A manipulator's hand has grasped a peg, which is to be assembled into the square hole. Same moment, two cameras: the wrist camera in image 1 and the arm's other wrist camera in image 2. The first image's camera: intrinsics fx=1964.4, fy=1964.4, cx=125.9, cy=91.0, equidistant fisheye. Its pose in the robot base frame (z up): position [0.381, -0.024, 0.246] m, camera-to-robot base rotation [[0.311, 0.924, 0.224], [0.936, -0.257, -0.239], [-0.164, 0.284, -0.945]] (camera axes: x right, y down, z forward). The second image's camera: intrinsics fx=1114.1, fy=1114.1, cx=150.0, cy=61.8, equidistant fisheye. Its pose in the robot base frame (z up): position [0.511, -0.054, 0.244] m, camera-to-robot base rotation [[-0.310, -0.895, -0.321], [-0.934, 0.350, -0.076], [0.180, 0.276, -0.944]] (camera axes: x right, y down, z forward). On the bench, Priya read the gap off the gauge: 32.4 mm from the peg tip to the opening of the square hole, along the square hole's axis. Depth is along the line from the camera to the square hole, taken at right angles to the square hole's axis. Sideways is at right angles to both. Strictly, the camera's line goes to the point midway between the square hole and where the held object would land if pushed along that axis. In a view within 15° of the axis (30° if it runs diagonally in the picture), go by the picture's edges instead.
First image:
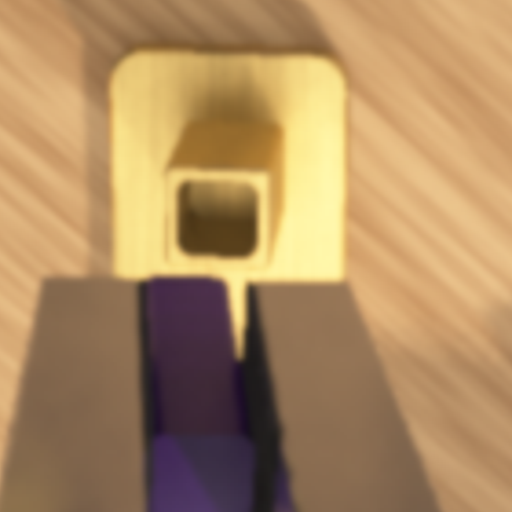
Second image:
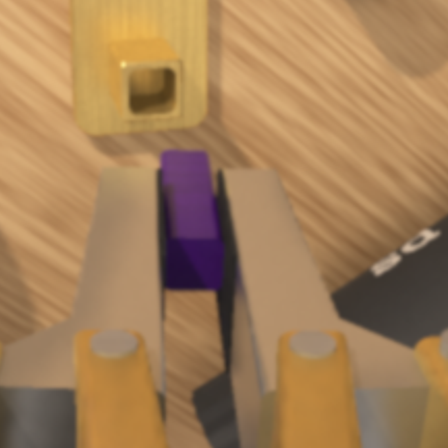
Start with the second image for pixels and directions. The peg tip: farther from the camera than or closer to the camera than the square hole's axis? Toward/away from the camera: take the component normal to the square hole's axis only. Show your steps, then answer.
The second image: tip at x=184, y=173, square hole at x=152, y=91
The first image: tip at x=184, y=315, square hole at x=217, y=219
Let g be the gap along the axis, d the offset away from the second image's camera, and s the offset to the right in the second image
s ≈ -2.3 mm
In the second image it looks 13.3 mm out along the axis: 0.35 g + 0.94 d + 0.02 s = 13.3
In the first image it looks 8.9 mm out along the axis: 0.37 g - 0.65 d + 0.67 s = 8.9
Solving: g = 32.1 mm, d = 2.2 mm
So: Farther

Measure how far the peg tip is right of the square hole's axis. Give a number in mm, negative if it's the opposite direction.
-2.3

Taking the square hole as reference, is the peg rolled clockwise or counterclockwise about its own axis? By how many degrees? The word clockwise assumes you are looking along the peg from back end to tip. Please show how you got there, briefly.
Across its tip, its midline runs from x=159, y=172 to x=209, y=173
Matched to the square hole, that would run from x=159, y=173 to x=209, y=172
So it's rolled about 2° clockwise
So: 2° clockwise

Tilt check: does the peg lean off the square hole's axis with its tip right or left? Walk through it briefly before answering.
Tip at x=184, y=173
30 mm back along its center line: x=192, y=260
If it were straight, that would be at x=232, y=257
The difference has a component of 35.3 px left
At about 7.7 px/mm, that's 35.3 / 7.7 = 4.6 mm
Its back end leans asin(4.6 / 30) = 9° that way, so its tip points right
So: Right
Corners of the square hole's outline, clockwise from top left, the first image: x=175, y=177, x=259, y=181, x=259, y=260, x=175, y=256
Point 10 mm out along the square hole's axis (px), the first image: x=205, y=254
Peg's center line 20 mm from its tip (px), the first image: x=194, y=414
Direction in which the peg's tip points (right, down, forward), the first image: [-0.01, -0.28, 0.96]
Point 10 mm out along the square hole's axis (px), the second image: x=163, y=109
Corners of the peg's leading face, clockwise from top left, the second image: x=159, y=149, x=210, y=150, x=208, y=196, x=158, y=195
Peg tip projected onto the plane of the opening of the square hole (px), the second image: x=147, y=107
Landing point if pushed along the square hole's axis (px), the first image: x=227, y=193
